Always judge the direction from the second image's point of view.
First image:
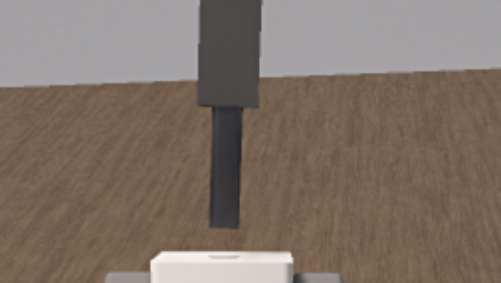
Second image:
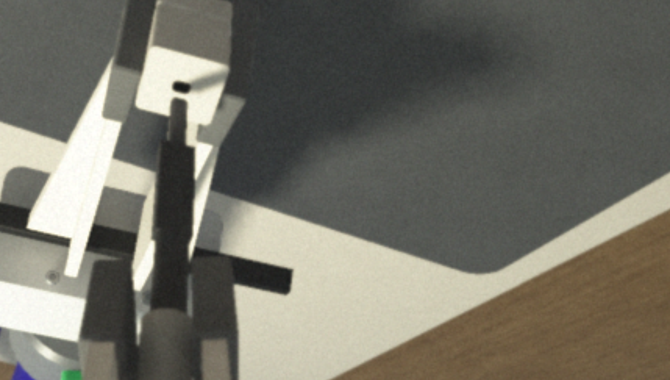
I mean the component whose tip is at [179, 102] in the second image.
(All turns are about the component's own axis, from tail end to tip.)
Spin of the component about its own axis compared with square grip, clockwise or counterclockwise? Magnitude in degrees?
17 deg clockwise

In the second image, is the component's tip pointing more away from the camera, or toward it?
Away
